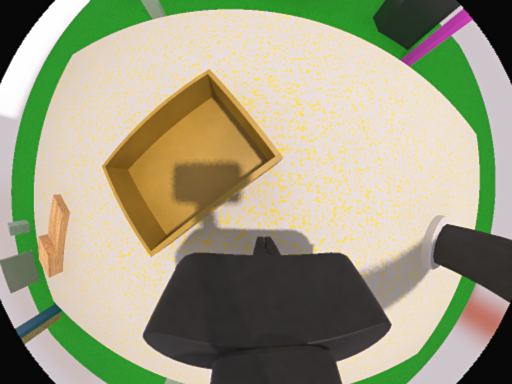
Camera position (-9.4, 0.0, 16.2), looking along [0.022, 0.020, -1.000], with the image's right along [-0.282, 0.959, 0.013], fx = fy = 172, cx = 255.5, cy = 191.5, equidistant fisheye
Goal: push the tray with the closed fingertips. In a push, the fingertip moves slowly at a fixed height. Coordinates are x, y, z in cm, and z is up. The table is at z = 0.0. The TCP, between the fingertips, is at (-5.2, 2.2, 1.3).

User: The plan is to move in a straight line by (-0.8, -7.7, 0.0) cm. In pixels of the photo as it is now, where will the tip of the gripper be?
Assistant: (185, 206)

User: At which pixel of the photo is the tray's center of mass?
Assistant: (184, 163)

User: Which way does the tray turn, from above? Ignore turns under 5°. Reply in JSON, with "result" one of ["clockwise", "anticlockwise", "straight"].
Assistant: {"result": "clockwise"}

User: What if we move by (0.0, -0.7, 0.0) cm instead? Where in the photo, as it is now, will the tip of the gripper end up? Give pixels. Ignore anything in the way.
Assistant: (256, 237)

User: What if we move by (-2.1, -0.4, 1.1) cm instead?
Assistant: (267, 218)
